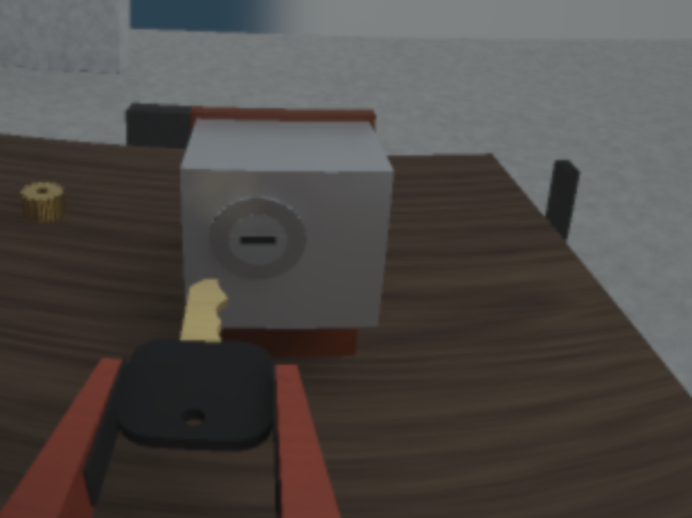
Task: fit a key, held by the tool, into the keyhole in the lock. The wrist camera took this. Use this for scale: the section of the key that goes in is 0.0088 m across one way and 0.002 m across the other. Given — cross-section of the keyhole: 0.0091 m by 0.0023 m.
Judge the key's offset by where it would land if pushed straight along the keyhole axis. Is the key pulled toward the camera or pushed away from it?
pushed
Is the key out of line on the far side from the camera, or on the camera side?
On the far side from the camera, 1.8 mm.
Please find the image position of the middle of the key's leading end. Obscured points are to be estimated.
(211, 283)
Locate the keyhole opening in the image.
(257, 240)
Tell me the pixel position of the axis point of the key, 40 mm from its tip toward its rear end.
(195, 408)
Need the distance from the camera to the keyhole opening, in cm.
16.0 cm
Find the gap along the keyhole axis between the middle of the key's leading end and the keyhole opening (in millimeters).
19.0 mm
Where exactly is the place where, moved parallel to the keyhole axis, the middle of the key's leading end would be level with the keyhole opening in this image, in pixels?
(217, 242)
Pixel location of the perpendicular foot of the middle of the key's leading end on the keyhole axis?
(257, 280)
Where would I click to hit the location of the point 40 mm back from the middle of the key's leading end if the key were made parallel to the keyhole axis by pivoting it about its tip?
(194, 404)
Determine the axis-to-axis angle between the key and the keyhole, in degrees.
2°
